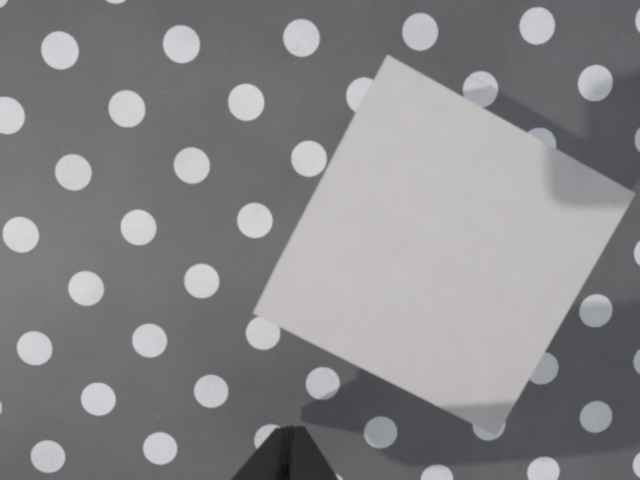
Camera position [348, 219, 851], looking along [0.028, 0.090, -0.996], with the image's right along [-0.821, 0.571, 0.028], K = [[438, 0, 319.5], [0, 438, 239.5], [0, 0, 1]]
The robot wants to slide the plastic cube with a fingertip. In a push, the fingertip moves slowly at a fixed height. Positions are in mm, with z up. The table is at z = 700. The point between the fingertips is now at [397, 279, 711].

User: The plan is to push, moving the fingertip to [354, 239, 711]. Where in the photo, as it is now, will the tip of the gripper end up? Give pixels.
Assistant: [328, 263]

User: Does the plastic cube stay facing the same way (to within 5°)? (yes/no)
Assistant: no
